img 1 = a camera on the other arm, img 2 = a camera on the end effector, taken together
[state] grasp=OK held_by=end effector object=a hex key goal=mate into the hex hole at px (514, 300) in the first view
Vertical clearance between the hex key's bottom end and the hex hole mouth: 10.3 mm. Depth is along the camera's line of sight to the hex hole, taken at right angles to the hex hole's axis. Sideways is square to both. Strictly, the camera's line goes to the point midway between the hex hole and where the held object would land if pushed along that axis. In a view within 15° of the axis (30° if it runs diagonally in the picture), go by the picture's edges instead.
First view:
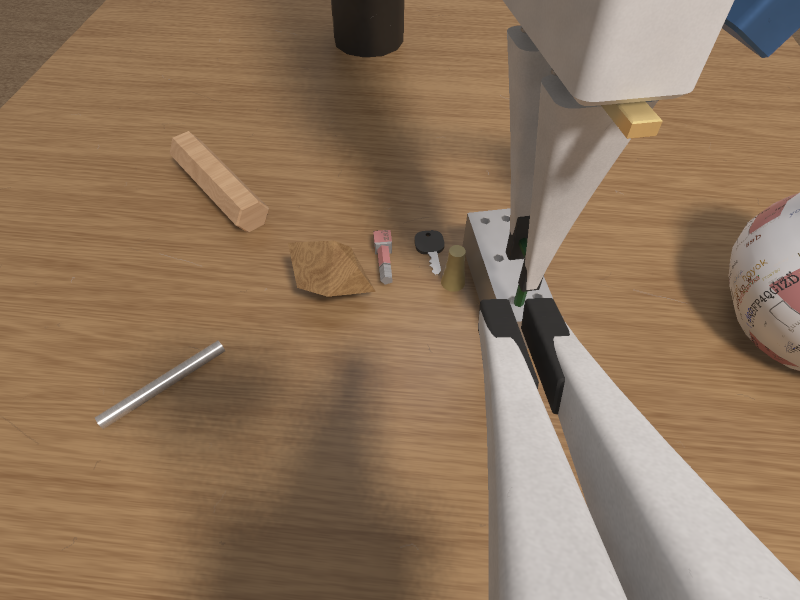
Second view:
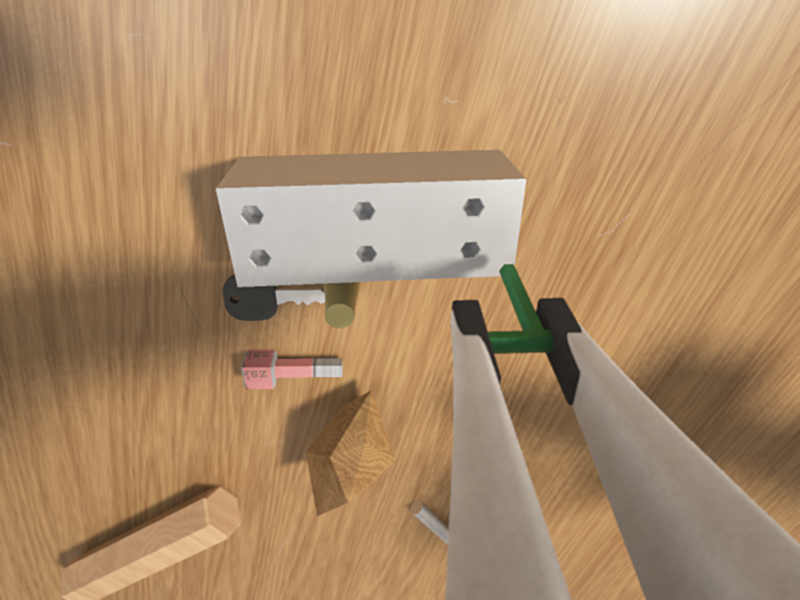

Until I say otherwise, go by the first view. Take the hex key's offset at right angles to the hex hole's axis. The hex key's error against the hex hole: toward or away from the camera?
Toward

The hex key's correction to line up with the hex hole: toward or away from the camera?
Away

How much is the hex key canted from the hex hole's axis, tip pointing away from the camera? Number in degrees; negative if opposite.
-2

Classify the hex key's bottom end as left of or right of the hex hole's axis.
right

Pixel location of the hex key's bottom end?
(518, 303)

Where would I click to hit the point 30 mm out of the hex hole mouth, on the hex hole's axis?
(523, 268)

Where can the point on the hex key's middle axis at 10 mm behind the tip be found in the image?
(521, 292)

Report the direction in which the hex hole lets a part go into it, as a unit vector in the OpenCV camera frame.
[-0.01, 0.60, 0.80]

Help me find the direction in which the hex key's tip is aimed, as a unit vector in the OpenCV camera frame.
[0.00, 0.64, 0.77]

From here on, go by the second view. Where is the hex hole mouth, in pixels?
(470, 250)

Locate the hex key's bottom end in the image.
(507, 270)

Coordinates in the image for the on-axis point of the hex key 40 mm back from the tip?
(541, 347)

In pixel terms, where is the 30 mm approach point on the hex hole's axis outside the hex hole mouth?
(490, 298)

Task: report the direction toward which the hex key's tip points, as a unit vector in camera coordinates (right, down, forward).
[-0.02, -0.54, 0.84]

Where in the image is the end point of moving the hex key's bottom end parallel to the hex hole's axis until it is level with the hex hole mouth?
(499, 255)

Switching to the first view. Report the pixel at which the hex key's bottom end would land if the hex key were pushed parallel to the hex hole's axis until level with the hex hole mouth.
(515, 314)
